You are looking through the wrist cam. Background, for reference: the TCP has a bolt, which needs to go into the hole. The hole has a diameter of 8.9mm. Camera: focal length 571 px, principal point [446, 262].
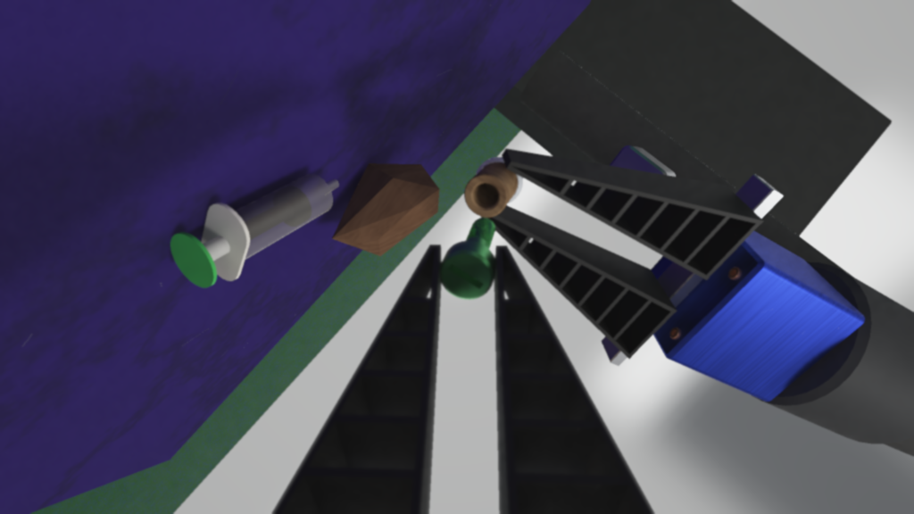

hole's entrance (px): [485, 196]
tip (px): [483, 228]
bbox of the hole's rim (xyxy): [472, 183, 498, 208]
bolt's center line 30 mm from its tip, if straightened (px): [458, 260]
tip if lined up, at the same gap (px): [476, 206]
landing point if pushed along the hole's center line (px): [491, 217]
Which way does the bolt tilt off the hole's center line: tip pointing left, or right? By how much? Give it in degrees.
left, 5°
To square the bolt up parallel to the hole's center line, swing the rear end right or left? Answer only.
left
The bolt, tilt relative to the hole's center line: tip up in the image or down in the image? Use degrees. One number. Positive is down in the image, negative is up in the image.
-4
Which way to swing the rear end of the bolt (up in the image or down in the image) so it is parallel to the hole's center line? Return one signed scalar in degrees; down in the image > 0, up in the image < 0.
-4
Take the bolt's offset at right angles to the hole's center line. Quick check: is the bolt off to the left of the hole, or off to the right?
It's off to the right.
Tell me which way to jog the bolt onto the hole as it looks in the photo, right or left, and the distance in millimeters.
Left, 2.5 millimeters
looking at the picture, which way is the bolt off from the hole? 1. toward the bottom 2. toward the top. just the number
1
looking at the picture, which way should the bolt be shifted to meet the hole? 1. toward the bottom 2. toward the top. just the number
2
